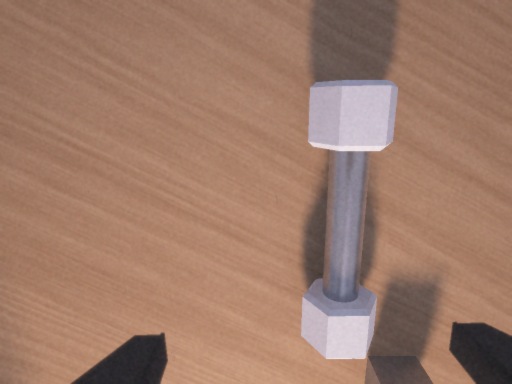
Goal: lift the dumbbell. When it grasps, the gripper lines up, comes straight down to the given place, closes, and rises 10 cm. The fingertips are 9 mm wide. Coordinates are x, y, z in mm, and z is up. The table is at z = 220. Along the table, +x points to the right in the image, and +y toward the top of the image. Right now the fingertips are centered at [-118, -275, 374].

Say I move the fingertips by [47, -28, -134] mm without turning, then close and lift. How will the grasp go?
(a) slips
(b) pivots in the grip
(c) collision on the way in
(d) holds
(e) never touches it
d

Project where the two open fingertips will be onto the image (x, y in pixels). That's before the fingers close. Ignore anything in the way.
[289, 240] and [398, 236]

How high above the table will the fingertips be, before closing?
19 mm

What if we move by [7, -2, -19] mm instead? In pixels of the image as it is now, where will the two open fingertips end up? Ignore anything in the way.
[204, 307] and [437, 299]

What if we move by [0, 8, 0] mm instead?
[164, 320] and [454, 310]

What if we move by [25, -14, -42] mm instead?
[260, 299] and [448, 292]

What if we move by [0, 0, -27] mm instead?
[186, 289] and [404, 281]
